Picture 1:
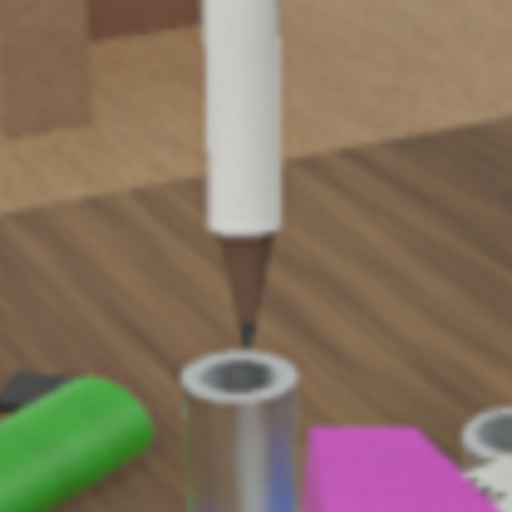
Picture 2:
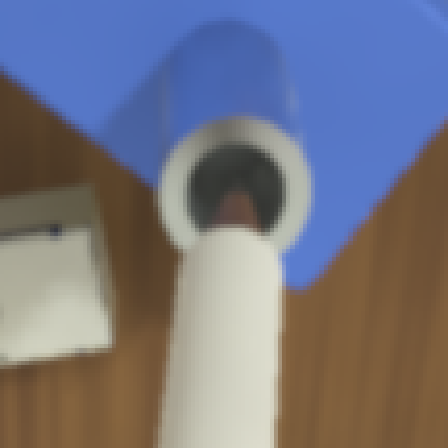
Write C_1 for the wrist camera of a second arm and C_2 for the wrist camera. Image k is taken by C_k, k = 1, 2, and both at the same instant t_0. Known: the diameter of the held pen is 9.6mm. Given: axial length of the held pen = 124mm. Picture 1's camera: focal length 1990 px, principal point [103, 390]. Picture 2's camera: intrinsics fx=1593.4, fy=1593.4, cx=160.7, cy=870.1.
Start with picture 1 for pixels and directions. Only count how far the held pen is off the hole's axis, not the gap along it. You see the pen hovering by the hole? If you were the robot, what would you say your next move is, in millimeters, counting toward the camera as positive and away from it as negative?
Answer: -2.7 mm
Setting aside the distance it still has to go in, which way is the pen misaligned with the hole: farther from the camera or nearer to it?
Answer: Nearer
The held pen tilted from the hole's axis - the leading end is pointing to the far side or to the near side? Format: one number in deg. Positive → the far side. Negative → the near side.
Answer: -8
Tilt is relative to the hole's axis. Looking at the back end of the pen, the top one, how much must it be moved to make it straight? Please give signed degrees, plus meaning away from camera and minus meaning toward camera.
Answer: -8°
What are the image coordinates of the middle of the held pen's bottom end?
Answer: [248, 351]
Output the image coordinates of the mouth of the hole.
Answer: [239, 376]
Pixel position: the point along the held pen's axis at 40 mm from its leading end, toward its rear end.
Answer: [242, 55]
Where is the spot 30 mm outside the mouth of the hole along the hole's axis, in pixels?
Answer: [233, 170]
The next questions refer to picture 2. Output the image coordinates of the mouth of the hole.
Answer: [235, 196]
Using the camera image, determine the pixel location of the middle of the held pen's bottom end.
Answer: [238, 184]
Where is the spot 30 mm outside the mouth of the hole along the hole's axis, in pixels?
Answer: [246, 318]
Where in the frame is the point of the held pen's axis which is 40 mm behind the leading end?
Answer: [218, 415]
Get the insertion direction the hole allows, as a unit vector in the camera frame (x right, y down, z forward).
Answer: [0.00, -0.68, 0.73]
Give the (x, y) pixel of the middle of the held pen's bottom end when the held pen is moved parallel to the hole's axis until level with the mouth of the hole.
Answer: [236, 166]
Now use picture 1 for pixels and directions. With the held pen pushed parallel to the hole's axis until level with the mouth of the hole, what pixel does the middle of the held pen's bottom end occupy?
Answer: [248, 384]
